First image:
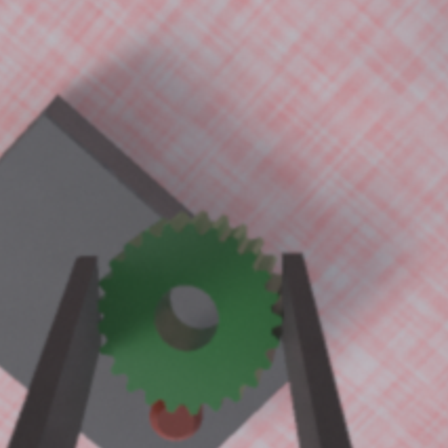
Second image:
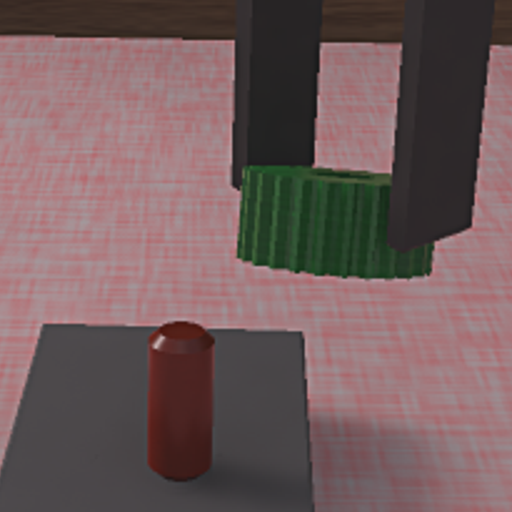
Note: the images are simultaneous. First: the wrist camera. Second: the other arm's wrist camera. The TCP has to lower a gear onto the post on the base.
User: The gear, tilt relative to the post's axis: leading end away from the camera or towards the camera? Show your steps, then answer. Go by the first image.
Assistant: Leading end at (199, 298)
10 mm back along its center line: (192, 309)
If it were straight, that would be at (199, 319)
The difference has a component of 8.5 px towards the camera
At about 4.39 px/mm, that's 8.5 / 4.39 = 1.9 mm
Its rear end leans asin(1.9 / 10) = 11° that way, so its leading end points away from the camera
Answer: Away
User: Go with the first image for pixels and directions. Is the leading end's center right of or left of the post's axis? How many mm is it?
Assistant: 4.1 mm right
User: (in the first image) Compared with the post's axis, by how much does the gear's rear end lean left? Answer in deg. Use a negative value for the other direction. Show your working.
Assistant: Leading end at (199, 298)
10 mm back along its center line: (192, 309)
If it were straight, that would be at (199, 319)
The difference has a component of 7.5 px left
At about 4.73 px/mm, that's 7.5 / 4.73 = 1.6 mm
Its rear end leans asin(1.6 / 10) = 9° that way, so its leading end points right
Answer: 9
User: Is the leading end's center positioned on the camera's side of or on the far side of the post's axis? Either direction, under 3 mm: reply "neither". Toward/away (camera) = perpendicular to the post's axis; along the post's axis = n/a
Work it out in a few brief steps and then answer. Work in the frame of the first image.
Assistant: The first image: leading end at (199, 298), post at (175, 421)
The second image: leading end at (333, 264), post at (181, 330)
Let g be the gap along the axis, d the offset away from the first image's camera, and s the offset to the right in the first image
s ≈ 4.1 mm
In the first image it looks -25.8 mm out along the axis: 0.54 g + 0.84 d - 0.01 s = -25.8
In the second image it looks 13.6 mm out along the axis: 0.91 g - 0.25 d - 0.32 s = 13.6
Solving: g = 6.8 mm, d = -35.0 mm
Answer: Camera's side
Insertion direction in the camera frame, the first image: [-0.01, -0.22, 0.98]
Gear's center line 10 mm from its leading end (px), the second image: (338, 213)
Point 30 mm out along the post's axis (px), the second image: (184, 178)
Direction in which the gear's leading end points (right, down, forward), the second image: [-0.07, 0.97, 0.24]
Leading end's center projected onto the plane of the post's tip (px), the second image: (331, 295)
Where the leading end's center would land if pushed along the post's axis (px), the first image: (200, 285)
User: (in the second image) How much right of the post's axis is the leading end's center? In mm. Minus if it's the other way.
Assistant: 29.0
